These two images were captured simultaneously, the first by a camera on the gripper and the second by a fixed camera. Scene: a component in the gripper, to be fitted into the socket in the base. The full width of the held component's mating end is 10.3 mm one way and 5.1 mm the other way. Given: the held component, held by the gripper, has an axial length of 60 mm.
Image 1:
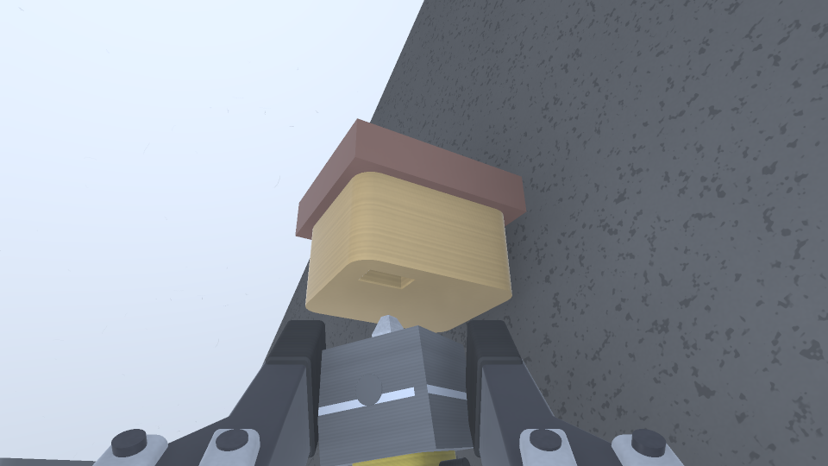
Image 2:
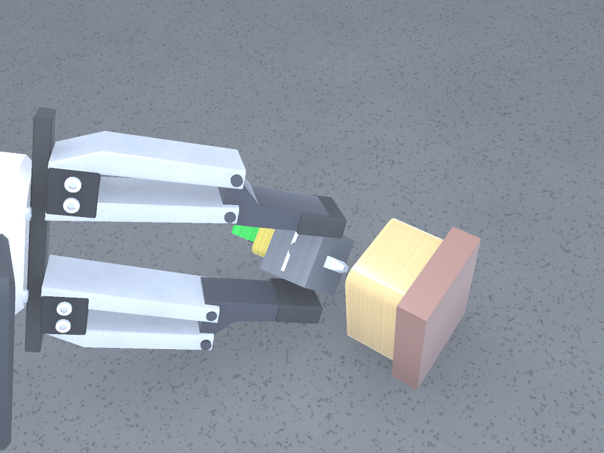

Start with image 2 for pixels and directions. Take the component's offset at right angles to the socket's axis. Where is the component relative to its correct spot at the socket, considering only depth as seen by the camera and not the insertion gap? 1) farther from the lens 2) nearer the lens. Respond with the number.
1
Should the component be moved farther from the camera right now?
No
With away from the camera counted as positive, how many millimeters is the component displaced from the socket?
4.3 mm
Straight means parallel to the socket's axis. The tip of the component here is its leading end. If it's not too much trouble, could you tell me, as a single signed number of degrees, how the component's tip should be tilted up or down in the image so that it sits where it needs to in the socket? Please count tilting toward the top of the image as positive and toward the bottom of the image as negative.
-5°
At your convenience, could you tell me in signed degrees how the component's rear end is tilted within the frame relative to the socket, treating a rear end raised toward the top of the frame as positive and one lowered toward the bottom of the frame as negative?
-5°
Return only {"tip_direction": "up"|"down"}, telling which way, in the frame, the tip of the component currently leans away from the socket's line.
{"tip_direction": "up"}
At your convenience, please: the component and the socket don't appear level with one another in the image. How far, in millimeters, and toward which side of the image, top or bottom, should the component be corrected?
Toward the bottom, 1.7 mm
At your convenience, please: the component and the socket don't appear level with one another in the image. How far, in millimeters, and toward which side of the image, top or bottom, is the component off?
Toward the top, 1.7 mm
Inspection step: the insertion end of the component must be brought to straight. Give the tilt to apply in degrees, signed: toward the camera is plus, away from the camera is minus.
-7°
